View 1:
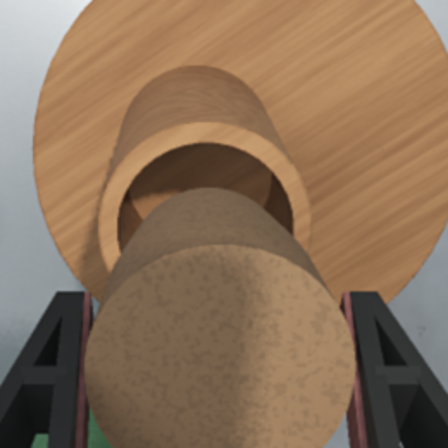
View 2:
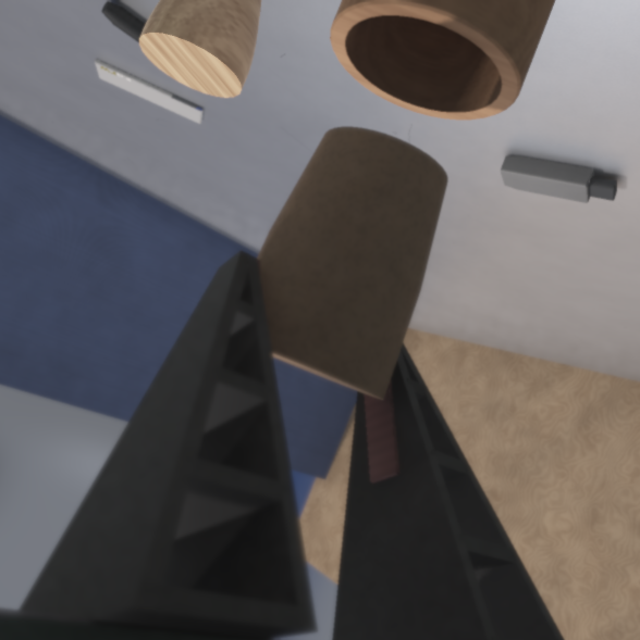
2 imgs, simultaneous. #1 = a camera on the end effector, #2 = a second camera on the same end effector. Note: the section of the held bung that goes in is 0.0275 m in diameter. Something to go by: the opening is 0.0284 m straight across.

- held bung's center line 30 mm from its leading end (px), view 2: (319, 321)
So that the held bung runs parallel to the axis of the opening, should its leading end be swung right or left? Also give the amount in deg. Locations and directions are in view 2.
0°
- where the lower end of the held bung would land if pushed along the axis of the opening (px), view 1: (204, 230)
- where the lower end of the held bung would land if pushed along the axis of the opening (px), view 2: (421, 69)
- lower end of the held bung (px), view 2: (384, 161)
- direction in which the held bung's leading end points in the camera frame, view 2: [0.38, -0.92, 0.07]
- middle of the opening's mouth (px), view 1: (205, 231)
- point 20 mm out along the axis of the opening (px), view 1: (209, 270)
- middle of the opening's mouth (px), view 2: (421, 68)
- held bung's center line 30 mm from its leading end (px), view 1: (216, 345)
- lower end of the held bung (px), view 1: (208, 265)
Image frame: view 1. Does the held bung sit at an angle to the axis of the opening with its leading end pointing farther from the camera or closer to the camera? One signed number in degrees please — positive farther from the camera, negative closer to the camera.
0
